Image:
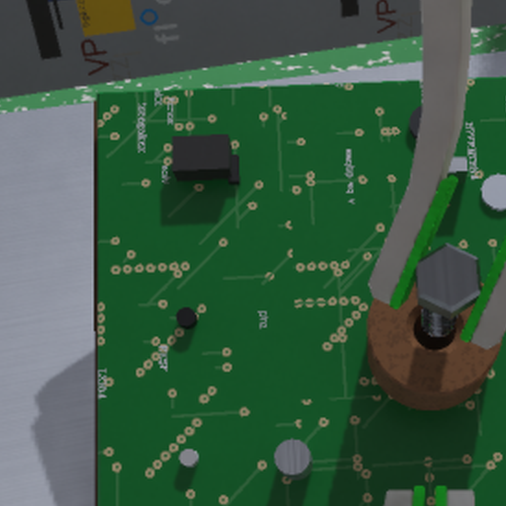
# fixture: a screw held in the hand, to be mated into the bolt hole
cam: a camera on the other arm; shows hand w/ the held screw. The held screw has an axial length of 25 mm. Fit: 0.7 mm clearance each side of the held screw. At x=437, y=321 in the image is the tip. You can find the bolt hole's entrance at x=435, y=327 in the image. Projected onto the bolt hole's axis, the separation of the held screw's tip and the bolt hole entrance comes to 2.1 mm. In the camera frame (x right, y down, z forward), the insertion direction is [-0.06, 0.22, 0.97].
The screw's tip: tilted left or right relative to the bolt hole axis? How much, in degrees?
0°
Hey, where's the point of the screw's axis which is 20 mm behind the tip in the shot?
x=446, y=285
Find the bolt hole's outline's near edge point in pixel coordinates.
x=430, y=347
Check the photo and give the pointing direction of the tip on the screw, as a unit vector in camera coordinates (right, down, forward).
[-0.06, 0.22, 0.97]
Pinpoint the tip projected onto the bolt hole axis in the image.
x=436, y=324
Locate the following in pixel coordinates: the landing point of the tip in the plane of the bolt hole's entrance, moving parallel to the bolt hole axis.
x=436, y=324
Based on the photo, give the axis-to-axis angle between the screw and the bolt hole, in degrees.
0°
